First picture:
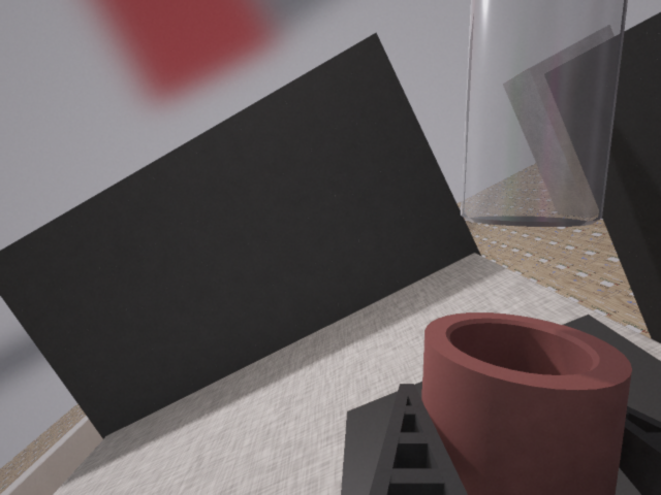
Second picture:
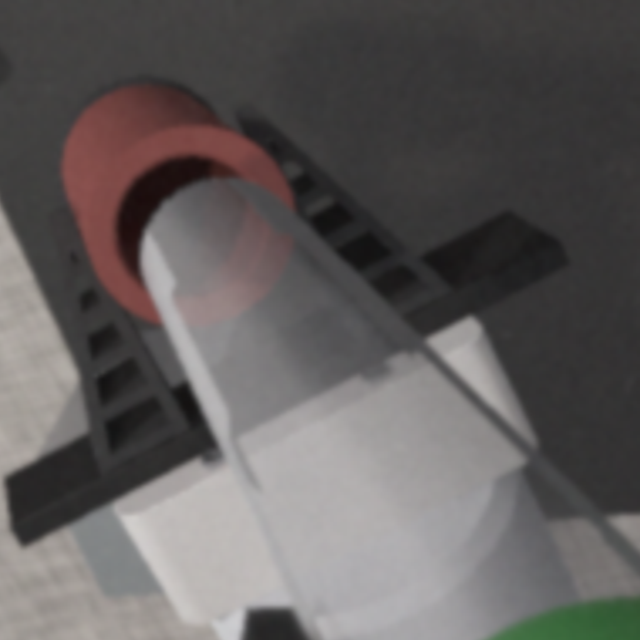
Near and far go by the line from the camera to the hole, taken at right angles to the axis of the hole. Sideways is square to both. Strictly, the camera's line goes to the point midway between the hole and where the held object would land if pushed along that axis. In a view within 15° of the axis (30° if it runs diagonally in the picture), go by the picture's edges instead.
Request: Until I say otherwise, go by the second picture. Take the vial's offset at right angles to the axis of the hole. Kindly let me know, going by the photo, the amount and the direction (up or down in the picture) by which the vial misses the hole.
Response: Up, 2.4 mm
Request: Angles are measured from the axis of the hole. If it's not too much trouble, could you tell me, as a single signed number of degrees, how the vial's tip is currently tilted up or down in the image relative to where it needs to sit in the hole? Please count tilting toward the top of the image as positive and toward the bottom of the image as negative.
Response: +2°
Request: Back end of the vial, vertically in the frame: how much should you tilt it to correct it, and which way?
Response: 2°, up
